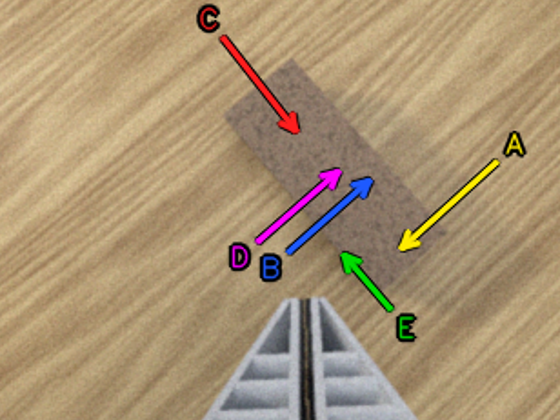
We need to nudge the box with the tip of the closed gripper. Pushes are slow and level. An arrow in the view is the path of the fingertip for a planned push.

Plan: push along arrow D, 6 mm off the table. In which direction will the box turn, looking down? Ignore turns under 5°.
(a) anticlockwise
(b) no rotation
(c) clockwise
b
